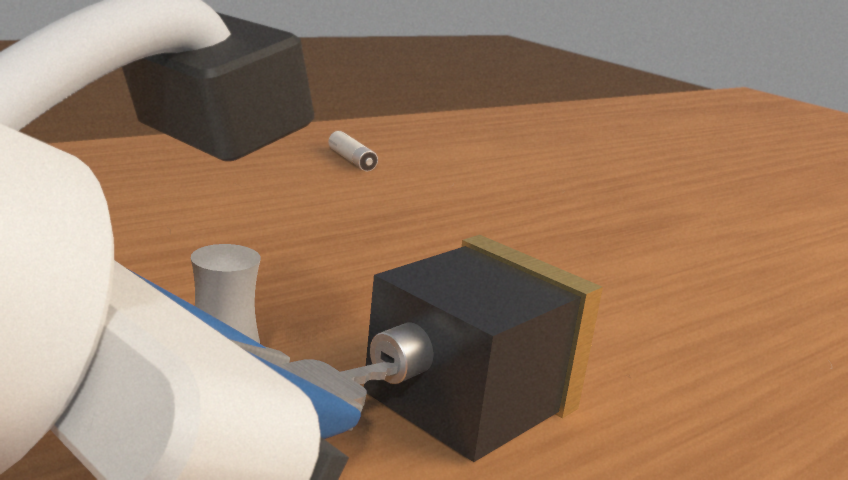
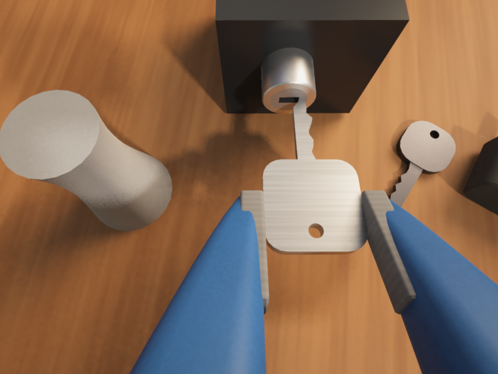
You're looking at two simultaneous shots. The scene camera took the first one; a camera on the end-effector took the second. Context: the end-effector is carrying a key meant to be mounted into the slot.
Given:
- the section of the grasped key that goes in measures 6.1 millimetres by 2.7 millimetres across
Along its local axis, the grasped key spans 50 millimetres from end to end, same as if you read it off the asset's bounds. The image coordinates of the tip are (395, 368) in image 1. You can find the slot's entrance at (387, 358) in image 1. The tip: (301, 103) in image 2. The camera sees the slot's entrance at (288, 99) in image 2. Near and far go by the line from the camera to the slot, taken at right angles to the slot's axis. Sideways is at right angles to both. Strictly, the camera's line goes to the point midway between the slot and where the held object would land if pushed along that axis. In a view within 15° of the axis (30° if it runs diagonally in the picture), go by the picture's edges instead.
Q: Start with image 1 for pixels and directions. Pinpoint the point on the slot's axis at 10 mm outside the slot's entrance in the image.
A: (365, 368)
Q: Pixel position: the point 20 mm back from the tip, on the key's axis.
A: (350, 378)
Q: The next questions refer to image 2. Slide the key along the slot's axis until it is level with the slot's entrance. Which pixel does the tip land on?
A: (301, 102)
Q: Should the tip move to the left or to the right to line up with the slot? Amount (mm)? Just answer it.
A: 3.9 mm left
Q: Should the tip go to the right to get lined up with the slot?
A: No
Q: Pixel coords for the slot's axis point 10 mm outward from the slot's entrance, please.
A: (290, 127)
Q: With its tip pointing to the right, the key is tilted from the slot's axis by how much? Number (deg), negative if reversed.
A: -1.2
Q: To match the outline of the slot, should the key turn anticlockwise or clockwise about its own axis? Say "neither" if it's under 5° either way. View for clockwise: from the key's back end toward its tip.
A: neither
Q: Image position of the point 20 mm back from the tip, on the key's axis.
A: (306, 154)
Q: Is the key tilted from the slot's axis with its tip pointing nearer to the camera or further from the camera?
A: Further
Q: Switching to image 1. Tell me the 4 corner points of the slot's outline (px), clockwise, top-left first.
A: (381, 350), (394, 358), (393, 366), (380, 358)
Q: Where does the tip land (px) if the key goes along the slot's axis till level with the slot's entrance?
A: (396, 367)
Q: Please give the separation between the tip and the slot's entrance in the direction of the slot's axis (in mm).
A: 0.4
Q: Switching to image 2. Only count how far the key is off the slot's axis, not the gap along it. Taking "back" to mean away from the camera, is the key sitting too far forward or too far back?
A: too far back
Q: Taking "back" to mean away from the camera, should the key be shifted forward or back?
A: forward
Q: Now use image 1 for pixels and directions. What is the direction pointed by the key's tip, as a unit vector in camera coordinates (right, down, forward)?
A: [0.67, -0.05, 0.74]
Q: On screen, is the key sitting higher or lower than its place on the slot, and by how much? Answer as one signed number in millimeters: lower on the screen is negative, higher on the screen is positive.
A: -3.9 mm
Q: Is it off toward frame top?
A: No
